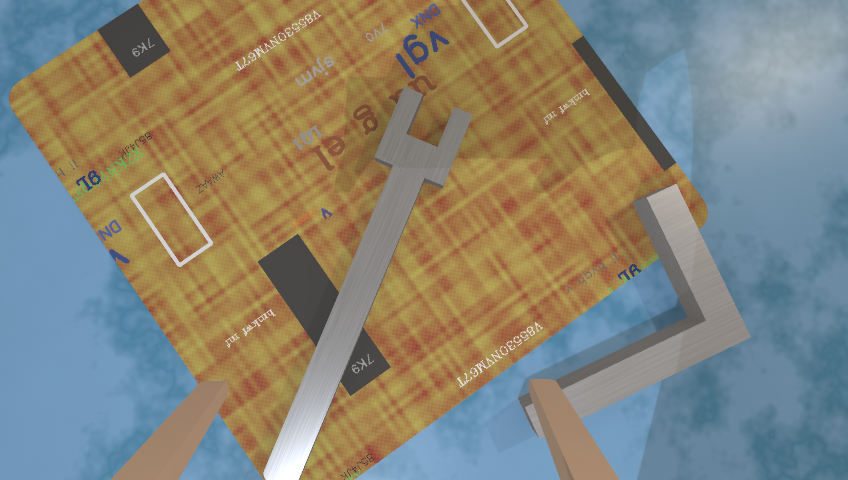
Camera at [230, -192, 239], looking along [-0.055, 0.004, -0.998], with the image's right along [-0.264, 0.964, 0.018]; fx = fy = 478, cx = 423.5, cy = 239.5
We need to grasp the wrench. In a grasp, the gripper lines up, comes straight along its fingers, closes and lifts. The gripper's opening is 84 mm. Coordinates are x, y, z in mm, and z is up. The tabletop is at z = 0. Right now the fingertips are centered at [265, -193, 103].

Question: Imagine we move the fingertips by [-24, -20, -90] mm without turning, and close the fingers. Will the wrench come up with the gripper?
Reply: No

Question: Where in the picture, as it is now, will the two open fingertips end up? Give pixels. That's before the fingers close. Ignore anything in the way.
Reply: [277, 275] and [456, 275]
